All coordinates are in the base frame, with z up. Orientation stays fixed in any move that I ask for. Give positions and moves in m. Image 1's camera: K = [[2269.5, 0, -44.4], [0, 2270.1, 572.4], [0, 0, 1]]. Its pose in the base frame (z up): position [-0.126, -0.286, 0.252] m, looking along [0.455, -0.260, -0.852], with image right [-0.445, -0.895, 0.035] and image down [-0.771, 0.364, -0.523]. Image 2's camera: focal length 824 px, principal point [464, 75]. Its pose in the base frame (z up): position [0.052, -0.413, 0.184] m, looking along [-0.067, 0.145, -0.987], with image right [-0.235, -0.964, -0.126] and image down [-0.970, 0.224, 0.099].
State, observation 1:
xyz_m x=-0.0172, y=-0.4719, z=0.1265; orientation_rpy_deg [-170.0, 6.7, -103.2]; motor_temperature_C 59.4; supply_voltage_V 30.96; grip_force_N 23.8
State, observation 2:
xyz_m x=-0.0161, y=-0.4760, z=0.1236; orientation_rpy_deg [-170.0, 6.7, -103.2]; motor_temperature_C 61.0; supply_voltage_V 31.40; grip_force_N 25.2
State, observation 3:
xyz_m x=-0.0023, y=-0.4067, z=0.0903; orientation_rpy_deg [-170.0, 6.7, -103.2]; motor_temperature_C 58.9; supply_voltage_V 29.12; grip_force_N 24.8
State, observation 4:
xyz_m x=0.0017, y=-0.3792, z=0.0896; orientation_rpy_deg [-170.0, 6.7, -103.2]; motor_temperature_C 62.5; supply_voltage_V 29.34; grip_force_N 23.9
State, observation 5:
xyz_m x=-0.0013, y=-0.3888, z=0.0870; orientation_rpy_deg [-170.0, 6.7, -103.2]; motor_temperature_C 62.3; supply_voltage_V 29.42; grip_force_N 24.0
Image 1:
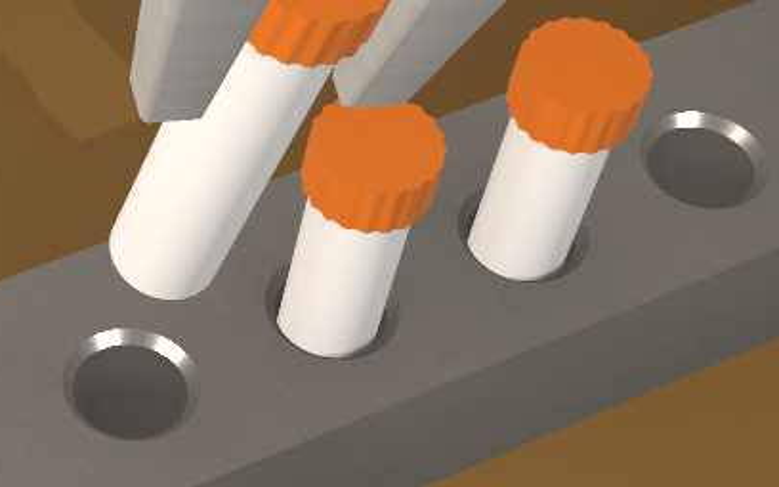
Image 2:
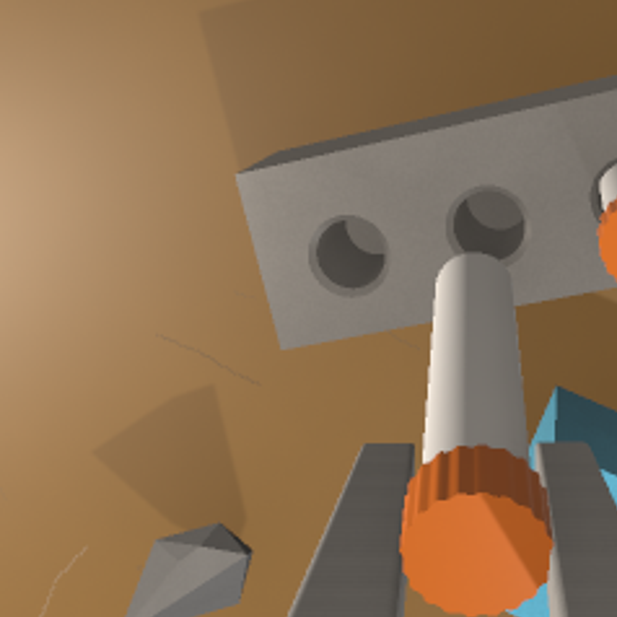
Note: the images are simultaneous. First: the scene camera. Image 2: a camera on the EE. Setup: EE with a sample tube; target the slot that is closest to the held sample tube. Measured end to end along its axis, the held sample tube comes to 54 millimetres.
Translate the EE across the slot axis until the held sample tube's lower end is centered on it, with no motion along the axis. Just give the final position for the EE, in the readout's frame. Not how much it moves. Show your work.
Now at x=-0.0013, y=-0.3888, z=0.0870
Move by x=0.0018, y=-0.0001, z=0.0000
x: -0.0013 + 0.0018 = 0.0005
y: -0.3888 - 0.0001 = -0.3889
z: 0.0870 + 0.0000 = 0.0870
Answer: x=0.0005, y=-0.3889, z=0.0870
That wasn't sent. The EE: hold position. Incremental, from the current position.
x=0.0000, y=0.0000, z=0.0000
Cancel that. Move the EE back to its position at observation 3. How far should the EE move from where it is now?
x=-0.0010, y=-0.0179, z=0.0033
